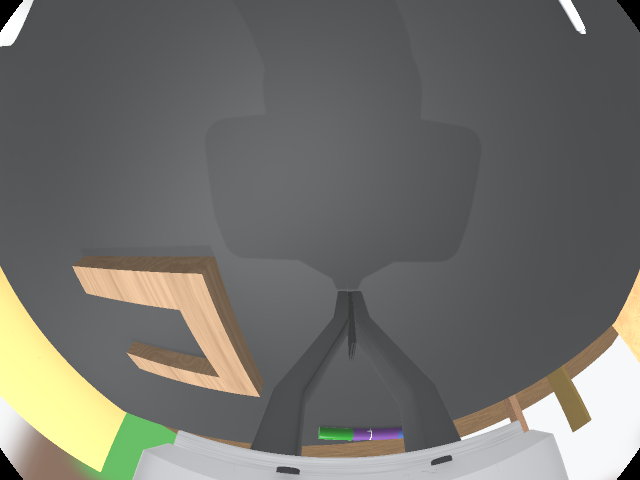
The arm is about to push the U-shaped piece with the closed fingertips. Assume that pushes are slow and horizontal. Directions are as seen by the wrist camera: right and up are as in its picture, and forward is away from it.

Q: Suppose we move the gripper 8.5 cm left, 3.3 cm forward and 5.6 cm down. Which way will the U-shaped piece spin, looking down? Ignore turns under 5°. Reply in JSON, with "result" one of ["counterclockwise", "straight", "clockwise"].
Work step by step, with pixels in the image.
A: The push goes from (348, 301) to (218, 359).
In the image, it goes mostly left.
The center of mass is at (172, 335).
The push's line passes below the center of mass.
Pushing left, below the center of mass, turns it clockwise.
Answer: {"result": "clockwise"}
